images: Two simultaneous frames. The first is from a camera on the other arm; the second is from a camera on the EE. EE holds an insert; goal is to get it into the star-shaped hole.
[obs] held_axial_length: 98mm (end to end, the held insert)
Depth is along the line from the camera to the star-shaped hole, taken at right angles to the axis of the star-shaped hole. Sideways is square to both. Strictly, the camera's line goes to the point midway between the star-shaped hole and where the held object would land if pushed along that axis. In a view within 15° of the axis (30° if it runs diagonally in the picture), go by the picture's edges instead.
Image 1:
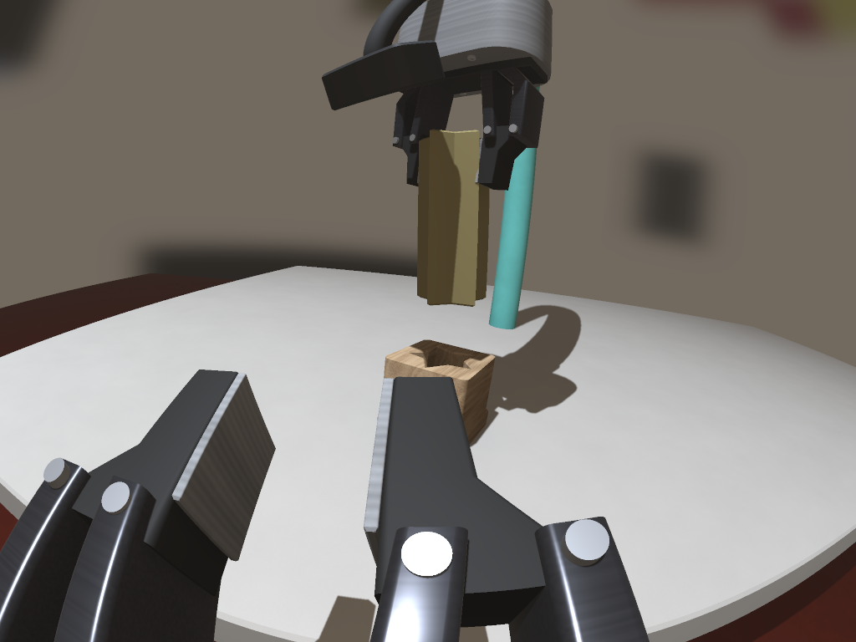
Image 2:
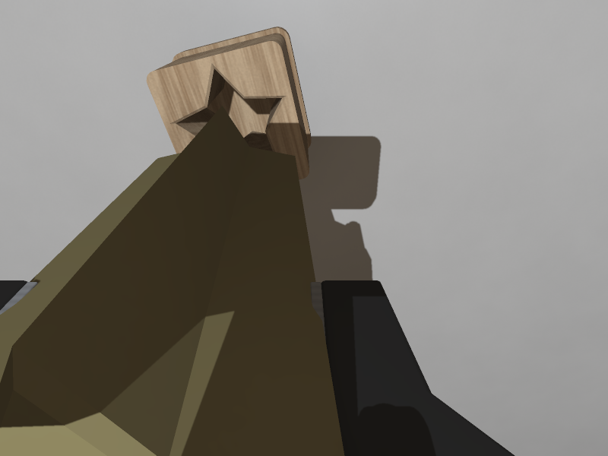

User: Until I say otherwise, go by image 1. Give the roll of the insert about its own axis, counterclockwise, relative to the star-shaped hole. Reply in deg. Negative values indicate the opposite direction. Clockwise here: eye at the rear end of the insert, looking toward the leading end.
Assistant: -13
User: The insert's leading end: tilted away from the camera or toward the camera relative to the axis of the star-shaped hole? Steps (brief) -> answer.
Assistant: If it were straight, the insert would be seen about 81° from end-on
It's seen about 79° from end-on
Its rear end leans 81 - 79 = 2° toward the camera, so its leading end points away from the camera
Answer: away
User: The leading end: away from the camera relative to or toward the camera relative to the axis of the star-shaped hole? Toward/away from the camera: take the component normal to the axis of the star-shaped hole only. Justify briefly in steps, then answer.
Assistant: Image 1: leading end at [451, 300], star-shaped hole at [443, 356]
Image 2: leading end at [229, 176], star-shaped hole at [233, 129]
Let g be the gap along the axis, d the offset away from image 1's camera, and s the offset to the right in image 1
s ≈ 0.4 mm
In image 1 it looks 34.2 mm out along the axis: 0.95 g + 0.31 d = 34.2
In image 2 it looks 5.7 mm across the axis (right is positive): 0.91 d - 0.41 s = 5.7
Solving: g = 33.9 mm, d = 6.4 mm
Answer: away
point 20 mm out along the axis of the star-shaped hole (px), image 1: [447, 325]
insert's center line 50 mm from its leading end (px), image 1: [453, 216]
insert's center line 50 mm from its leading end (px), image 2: [200, 257]
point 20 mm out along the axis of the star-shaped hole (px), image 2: [224, 146]
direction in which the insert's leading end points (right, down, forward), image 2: [-0.05, -0.44, 0.90]
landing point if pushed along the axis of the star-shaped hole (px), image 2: [242, 142]
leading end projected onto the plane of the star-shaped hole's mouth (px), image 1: [444, 353]
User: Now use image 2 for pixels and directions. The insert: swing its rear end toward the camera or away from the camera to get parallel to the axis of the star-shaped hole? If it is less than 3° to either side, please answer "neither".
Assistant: away
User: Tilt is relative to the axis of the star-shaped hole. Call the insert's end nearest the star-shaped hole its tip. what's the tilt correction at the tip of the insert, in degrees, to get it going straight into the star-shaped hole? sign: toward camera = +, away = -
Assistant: +6°
